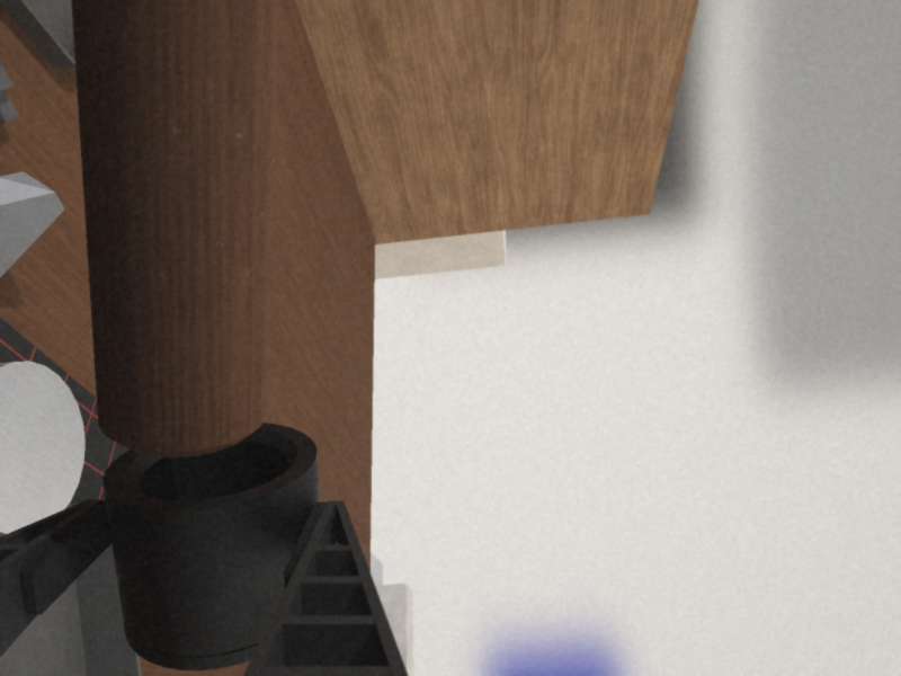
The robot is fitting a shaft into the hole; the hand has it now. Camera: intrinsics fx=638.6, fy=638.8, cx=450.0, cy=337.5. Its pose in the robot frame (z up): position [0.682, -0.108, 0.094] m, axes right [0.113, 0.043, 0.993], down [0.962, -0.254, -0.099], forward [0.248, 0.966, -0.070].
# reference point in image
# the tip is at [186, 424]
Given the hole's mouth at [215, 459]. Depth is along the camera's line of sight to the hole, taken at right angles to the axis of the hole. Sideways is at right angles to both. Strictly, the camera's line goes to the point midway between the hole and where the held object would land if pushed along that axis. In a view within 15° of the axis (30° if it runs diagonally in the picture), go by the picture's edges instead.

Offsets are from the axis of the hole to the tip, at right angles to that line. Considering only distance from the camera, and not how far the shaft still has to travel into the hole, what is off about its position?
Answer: It is too close to the camera
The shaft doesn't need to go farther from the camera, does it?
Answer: Yes, it does.
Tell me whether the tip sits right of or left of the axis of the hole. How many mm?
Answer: 4.0 mm left
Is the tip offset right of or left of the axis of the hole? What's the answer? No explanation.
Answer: left
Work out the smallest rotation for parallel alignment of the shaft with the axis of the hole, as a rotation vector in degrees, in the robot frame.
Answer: [0, -7, -4]
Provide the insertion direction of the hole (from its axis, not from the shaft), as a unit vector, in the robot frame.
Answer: [0.99, 0.00, -0.12]
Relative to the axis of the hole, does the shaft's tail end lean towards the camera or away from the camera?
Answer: towards
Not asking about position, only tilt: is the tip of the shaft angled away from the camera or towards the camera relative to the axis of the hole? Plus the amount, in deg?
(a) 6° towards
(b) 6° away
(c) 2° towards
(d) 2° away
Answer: b
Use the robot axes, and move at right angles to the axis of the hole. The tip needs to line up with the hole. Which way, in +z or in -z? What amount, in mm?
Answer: 0.5 mm -z
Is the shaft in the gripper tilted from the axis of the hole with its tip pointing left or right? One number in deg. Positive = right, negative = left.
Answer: -5
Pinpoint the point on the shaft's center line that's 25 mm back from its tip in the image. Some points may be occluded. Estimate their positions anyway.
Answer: [184, 275]
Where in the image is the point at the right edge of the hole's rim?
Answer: [286, 448]
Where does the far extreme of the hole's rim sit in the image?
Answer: [211, 433]
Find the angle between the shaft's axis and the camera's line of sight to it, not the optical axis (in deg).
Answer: 63
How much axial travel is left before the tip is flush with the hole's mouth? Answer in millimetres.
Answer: 11.3 mm
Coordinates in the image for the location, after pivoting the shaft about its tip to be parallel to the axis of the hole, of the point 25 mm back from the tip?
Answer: [170, 272]
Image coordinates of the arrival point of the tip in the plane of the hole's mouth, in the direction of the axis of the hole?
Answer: [193, 487]
